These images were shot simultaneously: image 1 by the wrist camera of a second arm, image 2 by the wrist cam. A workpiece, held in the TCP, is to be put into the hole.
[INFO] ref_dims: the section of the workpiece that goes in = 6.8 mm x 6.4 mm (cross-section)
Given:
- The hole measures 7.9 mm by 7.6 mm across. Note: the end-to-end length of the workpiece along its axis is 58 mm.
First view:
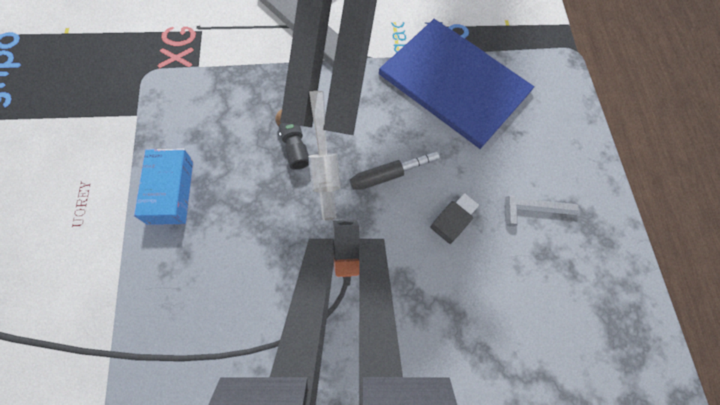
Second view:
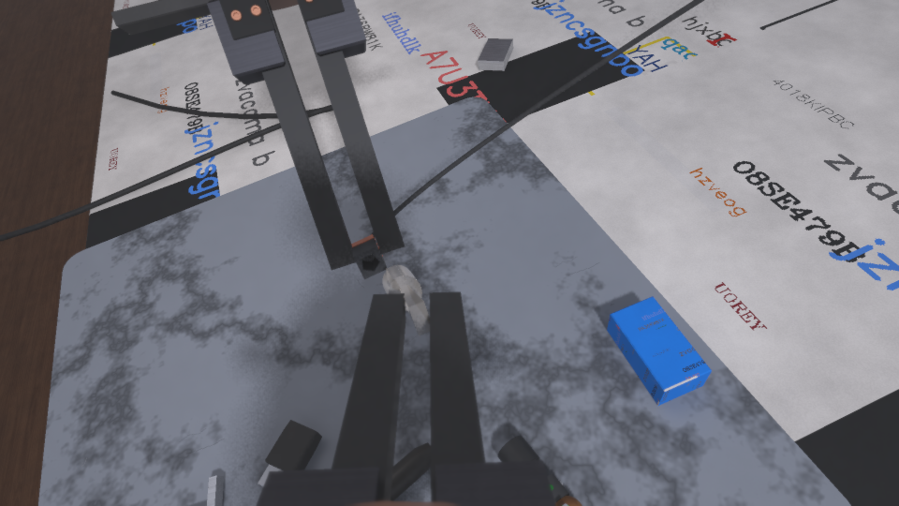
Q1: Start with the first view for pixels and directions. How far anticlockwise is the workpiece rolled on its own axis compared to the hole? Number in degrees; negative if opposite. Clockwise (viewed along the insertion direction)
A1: -5

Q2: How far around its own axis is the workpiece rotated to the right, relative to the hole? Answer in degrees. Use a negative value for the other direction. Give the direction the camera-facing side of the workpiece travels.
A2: -5

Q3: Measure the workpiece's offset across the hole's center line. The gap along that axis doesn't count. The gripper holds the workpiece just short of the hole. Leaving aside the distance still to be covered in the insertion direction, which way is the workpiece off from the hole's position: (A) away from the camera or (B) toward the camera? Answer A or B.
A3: A

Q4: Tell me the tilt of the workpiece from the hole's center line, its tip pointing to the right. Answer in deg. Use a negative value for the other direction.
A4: 3

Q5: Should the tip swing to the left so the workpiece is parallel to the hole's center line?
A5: yes

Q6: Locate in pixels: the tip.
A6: (329, 218)

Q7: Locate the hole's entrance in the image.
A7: (345, 223)

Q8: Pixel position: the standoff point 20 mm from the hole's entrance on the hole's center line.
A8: (344, 179)

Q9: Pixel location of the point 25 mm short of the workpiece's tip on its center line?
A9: (324, 166)

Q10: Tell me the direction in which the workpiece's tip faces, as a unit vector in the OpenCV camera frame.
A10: [0.08, 0.97, 0.21]

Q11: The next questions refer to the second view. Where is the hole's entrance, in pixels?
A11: (370, 263)

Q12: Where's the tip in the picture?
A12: (392, 272)

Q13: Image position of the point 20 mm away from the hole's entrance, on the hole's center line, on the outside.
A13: (374, 277)

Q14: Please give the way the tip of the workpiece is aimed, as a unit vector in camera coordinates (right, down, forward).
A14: [-0.27, -0.23, 0.93]

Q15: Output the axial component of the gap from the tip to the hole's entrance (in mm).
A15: 0.3

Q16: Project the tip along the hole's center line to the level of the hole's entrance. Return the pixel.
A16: (392, 272)

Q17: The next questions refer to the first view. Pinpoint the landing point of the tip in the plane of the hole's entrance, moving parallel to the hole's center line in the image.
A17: (329, 219)

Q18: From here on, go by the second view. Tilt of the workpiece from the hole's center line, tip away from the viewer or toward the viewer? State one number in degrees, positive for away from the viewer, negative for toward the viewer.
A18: 1

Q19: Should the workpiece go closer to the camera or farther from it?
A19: Closer

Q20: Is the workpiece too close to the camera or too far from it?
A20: Too far
